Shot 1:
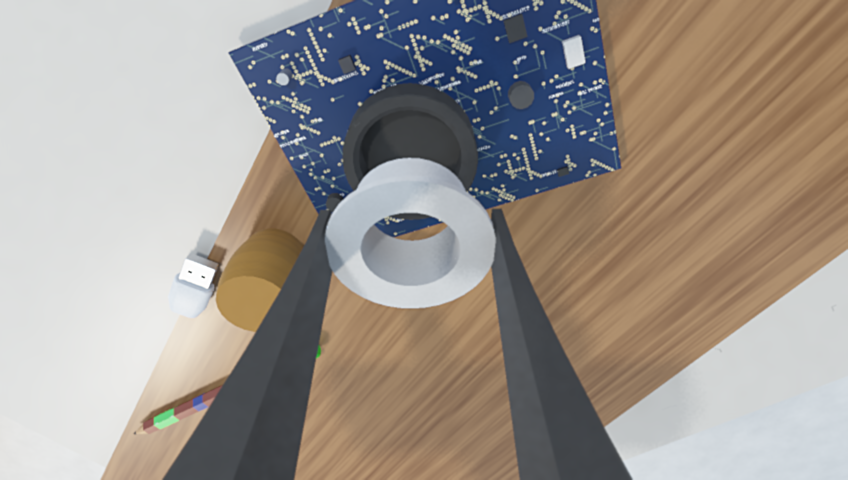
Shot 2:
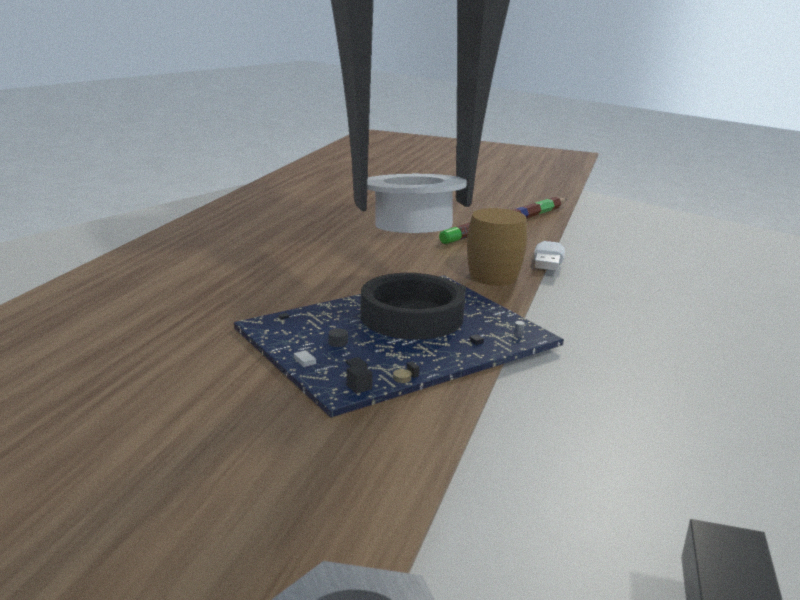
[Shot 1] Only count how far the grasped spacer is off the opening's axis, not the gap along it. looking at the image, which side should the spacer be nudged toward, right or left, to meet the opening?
left

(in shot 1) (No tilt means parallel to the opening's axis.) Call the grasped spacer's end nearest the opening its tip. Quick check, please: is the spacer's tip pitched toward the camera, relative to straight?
Yes

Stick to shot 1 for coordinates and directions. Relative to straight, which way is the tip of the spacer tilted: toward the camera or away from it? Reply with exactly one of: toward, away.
toward

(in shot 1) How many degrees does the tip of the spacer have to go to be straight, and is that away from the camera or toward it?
7°, away from the camera
